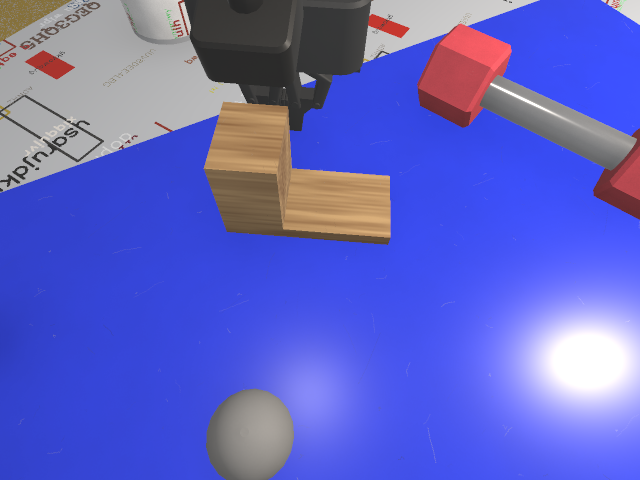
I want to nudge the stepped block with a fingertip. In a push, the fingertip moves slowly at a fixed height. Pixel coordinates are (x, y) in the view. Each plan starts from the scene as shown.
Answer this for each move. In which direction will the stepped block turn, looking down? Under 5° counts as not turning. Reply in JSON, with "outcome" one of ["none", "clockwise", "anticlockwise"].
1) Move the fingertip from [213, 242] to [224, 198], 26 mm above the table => {"outcome": "clockwise"}
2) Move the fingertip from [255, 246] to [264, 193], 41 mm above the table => {"outcome": "none"}
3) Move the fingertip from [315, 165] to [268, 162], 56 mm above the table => {"outcome": "clockwise"}
